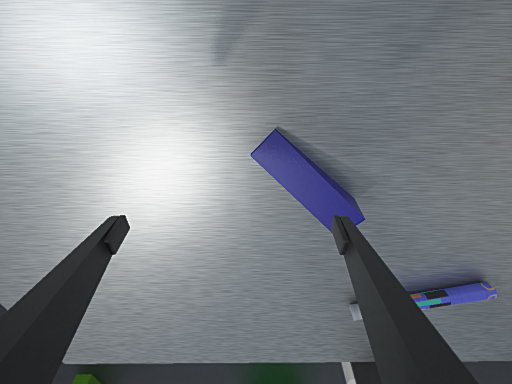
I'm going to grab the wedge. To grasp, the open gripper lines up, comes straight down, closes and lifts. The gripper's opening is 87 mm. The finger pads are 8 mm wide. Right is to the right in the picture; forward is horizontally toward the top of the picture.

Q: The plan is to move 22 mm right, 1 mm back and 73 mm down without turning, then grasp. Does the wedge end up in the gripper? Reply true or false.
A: false
